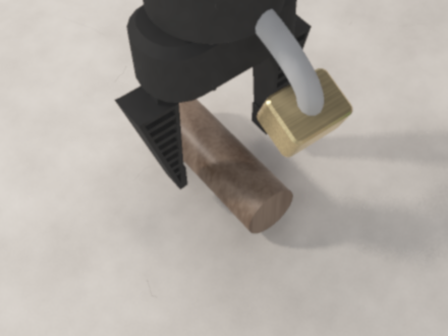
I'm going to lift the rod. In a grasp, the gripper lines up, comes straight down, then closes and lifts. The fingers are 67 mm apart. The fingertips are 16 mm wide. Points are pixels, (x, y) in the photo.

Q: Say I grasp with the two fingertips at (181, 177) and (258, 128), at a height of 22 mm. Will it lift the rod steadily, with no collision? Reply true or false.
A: true
